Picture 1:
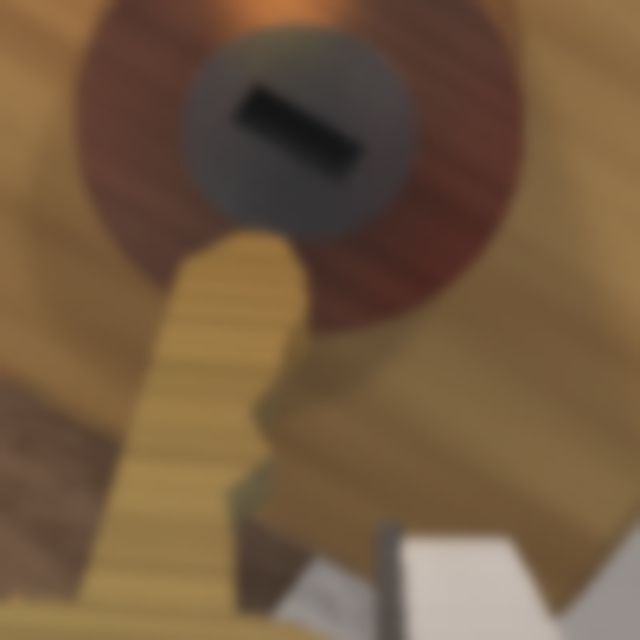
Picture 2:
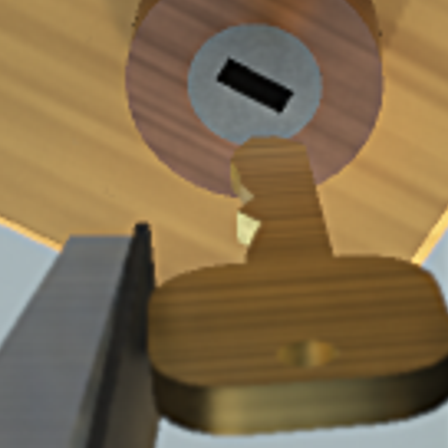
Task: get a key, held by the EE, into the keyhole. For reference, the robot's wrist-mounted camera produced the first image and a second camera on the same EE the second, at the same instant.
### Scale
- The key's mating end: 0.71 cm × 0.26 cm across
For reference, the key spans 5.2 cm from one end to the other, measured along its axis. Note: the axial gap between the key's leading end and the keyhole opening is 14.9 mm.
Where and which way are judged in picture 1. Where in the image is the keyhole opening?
[299, 133]
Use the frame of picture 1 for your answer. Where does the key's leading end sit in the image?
[261, 255]
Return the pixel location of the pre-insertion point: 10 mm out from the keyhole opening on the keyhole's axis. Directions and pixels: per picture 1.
[289, 208]
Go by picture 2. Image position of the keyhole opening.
[254, 85]
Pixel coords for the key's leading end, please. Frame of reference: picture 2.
[263, 150]
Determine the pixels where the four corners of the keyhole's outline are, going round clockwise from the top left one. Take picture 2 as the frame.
[228, 57], [294, 91], [280, 114], [214, 80]
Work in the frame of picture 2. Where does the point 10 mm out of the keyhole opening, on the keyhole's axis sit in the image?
[252, 131]
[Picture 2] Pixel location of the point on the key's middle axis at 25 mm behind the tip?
[283, 252]
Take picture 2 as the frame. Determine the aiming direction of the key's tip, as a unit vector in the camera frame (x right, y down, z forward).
[-0.13, -0.37, 0.92]
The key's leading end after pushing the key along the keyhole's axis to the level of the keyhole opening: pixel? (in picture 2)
[266, 81]
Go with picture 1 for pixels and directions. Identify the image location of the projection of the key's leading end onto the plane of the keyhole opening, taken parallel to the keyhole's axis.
[277, 140]
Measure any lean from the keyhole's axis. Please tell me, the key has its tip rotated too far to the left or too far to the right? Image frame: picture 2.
Too far to the left.
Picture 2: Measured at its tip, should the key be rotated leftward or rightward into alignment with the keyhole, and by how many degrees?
Rightward, 4°
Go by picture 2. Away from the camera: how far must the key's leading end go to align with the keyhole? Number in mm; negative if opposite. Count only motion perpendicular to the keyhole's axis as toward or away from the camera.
0.6
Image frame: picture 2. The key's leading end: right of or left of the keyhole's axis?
Right
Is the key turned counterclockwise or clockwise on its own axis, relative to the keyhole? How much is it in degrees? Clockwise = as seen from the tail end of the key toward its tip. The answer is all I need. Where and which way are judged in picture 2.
32° counterclockwise
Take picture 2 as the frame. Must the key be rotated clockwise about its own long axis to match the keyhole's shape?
Yes
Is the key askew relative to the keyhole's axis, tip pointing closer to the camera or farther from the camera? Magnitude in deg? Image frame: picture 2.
8° farther
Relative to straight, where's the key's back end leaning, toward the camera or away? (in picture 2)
It's leaning toward the camera.
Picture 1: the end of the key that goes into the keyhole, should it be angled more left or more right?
left
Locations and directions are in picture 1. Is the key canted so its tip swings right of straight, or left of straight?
Right
